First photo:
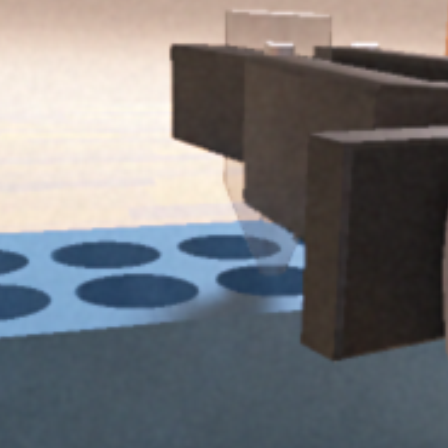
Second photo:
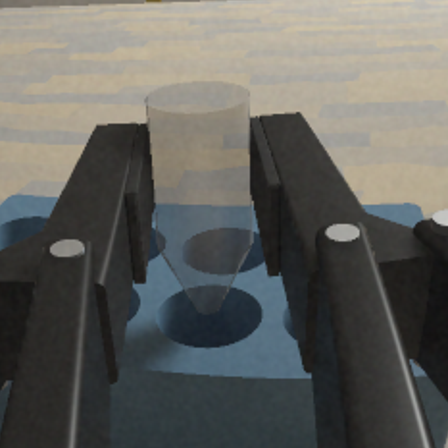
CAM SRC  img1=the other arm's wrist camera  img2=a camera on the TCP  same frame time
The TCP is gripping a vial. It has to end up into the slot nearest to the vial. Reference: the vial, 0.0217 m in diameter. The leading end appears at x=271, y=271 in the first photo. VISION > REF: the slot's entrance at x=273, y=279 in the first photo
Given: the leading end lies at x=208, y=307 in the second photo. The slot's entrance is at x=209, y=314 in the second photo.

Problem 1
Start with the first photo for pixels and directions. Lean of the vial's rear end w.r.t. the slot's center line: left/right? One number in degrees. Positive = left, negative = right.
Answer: 0.0
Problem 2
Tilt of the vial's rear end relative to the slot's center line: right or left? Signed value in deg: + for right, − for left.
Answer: 0.0
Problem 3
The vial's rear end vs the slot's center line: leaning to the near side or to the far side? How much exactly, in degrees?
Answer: 0.0°
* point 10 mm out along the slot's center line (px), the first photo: x=274, y=235
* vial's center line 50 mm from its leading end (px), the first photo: x=278, y=34
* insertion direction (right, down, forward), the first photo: [-0.05, 0.95, 0.32]
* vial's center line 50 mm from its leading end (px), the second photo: x=198, y=115
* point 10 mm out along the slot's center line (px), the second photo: x=208, y=281
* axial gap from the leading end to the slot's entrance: 1.8 mm
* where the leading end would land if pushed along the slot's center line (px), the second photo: x=208, y=313
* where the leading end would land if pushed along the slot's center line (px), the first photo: x=271, y=279
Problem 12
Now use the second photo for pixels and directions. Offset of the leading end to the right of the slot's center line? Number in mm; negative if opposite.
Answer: -0.3
